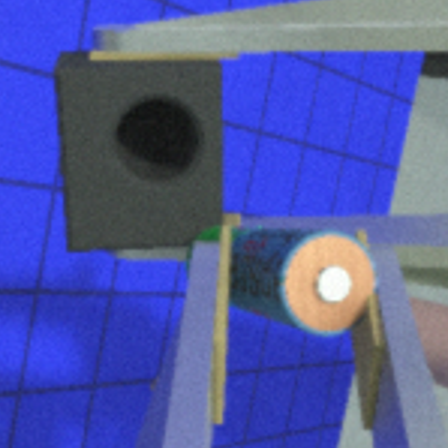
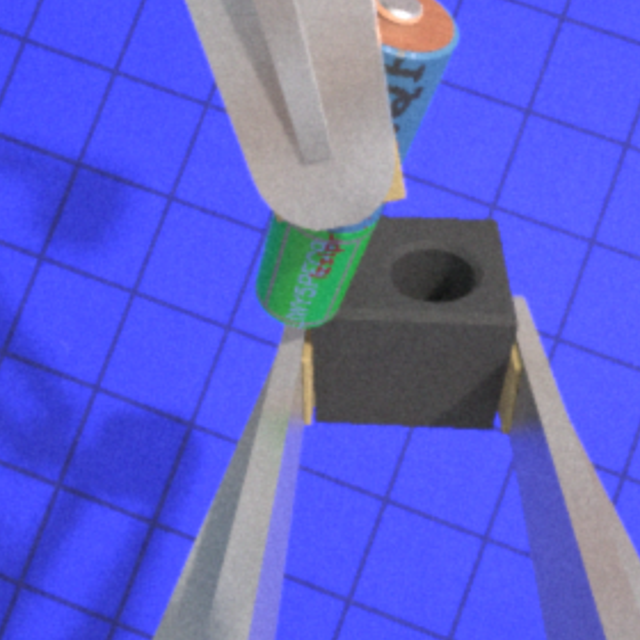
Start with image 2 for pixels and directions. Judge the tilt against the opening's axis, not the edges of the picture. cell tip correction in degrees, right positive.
16
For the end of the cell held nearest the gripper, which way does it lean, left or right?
right
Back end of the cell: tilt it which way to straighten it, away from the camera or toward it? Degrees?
Away from the camera, 11°
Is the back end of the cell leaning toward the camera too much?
Yes
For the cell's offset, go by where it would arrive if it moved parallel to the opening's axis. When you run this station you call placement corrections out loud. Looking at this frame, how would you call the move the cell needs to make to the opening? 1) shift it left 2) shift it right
2
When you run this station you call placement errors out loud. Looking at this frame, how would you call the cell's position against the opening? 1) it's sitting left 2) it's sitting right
1
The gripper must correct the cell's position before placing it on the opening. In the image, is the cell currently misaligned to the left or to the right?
To the left
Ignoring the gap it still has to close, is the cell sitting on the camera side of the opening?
Yes
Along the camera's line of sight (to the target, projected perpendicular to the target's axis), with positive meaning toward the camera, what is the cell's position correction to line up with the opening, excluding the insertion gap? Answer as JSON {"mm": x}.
{"mm": -11}
